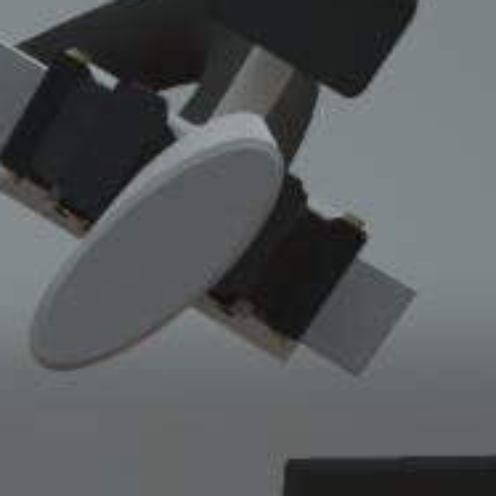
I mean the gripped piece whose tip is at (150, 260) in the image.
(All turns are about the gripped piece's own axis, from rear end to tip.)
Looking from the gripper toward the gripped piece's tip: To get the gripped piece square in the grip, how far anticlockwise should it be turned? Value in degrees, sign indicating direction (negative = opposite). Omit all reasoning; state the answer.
-18

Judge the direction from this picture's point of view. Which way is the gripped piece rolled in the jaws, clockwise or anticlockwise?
Clockwise

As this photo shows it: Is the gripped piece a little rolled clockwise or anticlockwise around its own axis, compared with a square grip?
Clockwise

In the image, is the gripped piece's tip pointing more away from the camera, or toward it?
Toward

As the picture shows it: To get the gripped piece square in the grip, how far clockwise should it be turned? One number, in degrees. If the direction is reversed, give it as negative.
-18
